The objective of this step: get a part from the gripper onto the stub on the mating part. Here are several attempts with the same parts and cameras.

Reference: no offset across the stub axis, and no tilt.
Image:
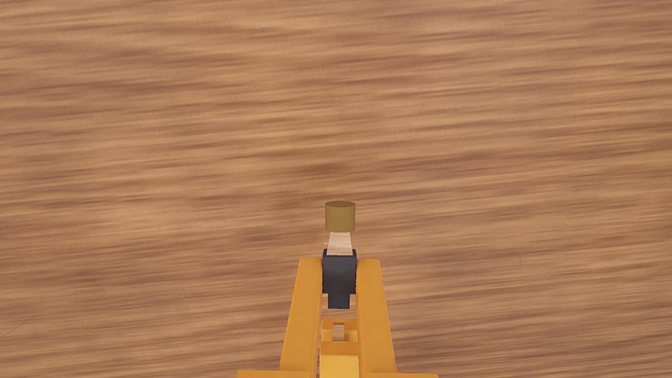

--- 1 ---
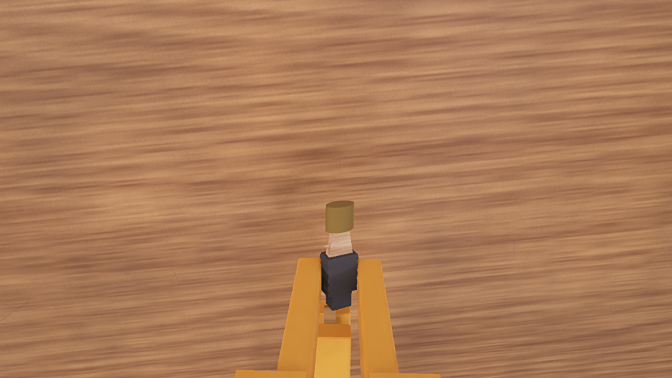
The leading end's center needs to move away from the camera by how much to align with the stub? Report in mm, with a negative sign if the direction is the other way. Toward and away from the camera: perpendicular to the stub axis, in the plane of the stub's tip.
2.0
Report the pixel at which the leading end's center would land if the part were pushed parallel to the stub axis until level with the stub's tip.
(338, 308)

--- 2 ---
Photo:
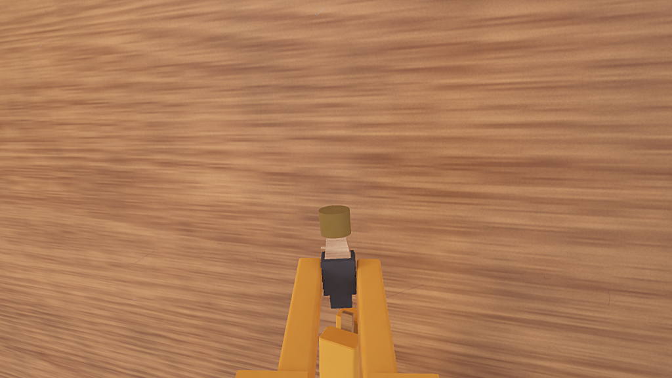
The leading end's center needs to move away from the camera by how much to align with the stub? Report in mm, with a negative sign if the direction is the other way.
-1.3
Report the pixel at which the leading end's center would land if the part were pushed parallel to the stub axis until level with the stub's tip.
(341, 310)

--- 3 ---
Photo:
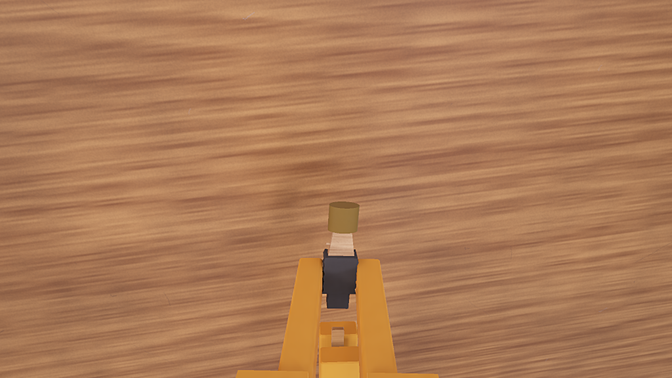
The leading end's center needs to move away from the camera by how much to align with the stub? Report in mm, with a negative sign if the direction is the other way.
-7.4
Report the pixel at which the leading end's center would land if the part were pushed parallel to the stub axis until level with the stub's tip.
(336, 317)

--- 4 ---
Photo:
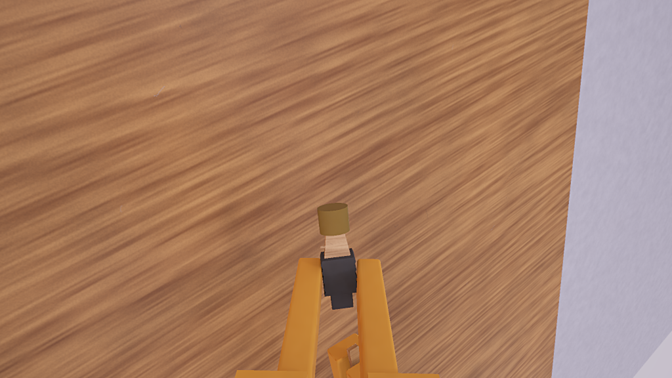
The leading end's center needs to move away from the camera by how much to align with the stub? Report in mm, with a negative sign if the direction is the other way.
-1.3
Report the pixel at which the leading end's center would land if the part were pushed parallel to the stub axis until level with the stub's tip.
(351, 345)

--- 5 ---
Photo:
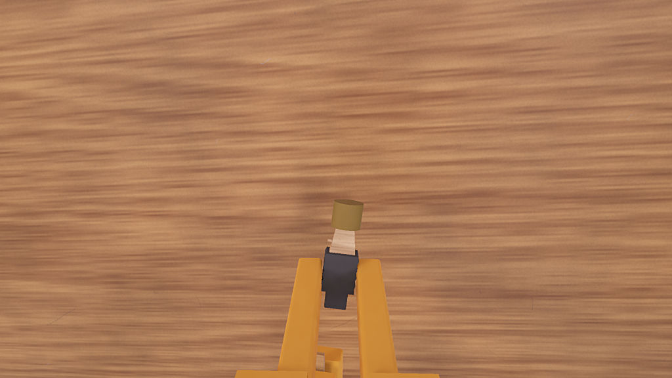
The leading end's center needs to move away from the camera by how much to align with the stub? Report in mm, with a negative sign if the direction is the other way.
0.7
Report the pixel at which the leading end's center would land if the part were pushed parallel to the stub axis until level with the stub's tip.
(334, 354)

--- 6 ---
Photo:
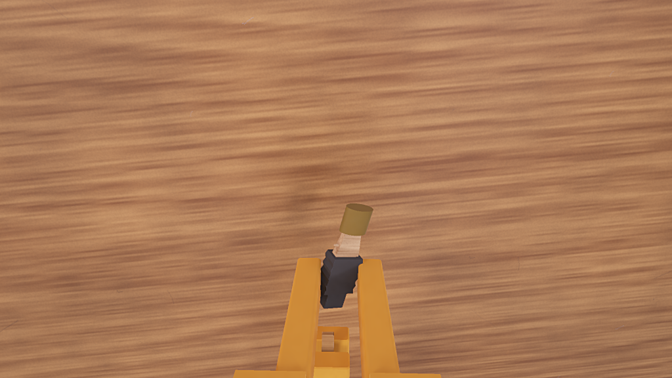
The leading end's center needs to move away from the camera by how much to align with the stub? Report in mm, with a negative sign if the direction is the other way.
-9.0
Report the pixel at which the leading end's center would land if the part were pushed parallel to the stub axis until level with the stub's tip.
(329, 320)

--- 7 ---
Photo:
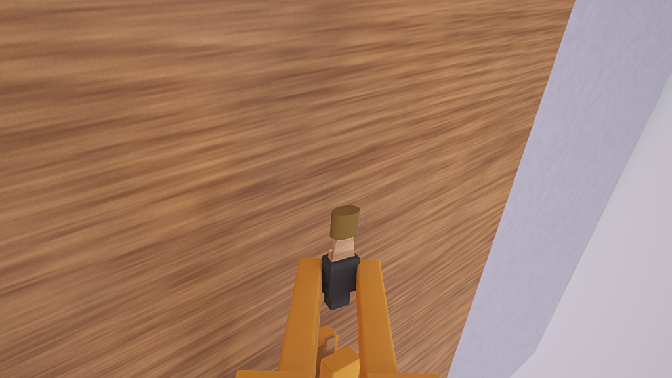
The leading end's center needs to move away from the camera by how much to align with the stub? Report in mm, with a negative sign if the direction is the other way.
2.1
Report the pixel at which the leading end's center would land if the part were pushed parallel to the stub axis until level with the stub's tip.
(332, 340)
